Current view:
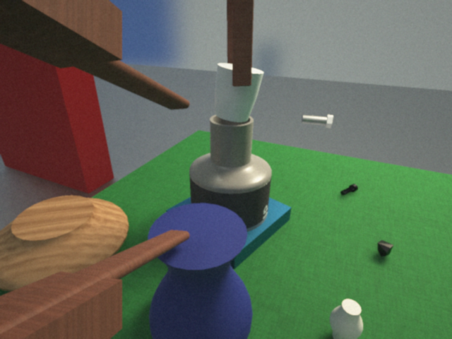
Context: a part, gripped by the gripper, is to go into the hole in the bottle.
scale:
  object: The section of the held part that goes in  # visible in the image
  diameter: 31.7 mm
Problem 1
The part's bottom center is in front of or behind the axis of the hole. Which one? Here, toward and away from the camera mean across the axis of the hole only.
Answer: In front
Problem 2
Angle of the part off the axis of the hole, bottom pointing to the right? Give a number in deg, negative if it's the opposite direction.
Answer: -9
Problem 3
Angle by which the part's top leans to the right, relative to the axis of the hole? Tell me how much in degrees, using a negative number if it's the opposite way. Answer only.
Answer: 9
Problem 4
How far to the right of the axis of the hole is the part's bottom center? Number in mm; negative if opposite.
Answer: -0.1
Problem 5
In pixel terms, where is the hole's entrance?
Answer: (231, 119)
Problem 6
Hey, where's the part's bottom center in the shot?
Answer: (231, 116)
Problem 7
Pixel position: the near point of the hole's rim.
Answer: (231, 125)
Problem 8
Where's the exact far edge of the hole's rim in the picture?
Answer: (231, 113)
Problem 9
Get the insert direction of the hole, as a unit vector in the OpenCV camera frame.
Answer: [-0.01, 0.88, 0.47]
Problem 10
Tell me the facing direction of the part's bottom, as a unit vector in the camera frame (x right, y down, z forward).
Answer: [-0.16, 0.87, 0.46]
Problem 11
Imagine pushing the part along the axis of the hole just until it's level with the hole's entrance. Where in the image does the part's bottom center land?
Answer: (231, 126)
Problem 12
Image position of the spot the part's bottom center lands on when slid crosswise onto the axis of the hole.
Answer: (231, 109)
